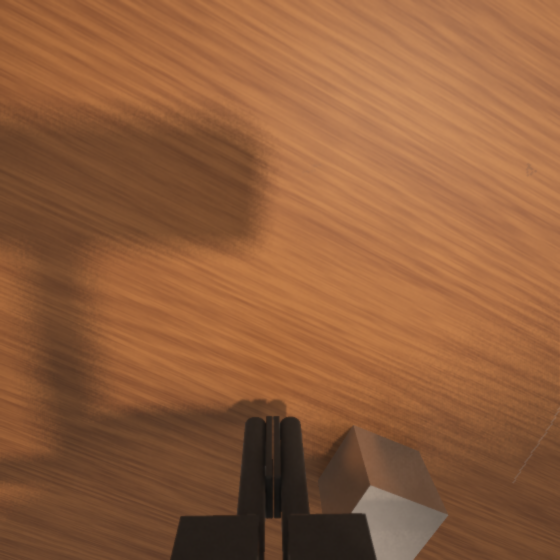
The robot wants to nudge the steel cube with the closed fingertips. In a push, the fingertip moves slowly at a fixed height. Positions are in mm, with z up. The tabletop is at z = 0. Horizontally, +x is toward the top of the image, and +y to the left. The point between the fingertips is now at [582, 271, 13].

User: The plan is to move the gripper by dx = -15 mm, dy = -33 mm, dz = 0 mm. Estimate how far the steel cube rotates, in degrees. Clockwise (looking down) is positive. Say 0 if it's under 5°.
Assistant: 39
